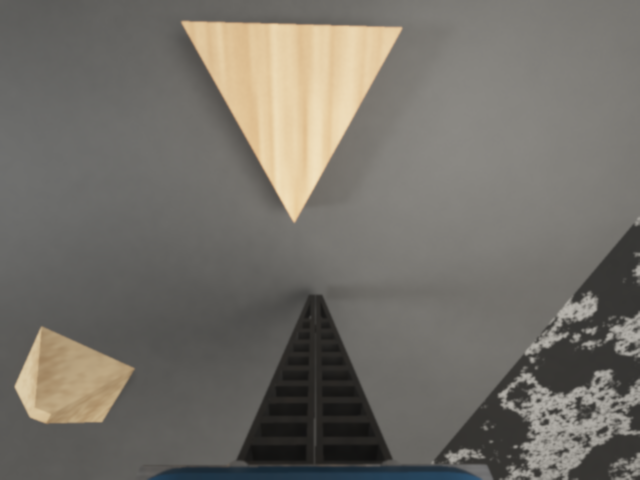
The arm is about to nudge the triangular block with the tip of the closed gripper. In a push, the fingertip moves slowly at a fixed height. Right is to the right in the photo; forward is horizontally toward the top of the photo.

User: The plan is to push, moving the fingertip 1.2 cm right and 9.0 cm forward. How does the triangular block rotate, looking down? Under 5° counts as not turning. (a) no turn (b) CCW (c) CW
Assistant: b

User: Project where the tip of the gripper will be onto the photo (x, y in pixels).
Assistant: (346, 88)

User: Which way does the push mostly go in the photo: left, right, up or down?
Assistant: up

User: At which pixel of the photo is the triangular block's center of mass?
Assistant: (294, 101)
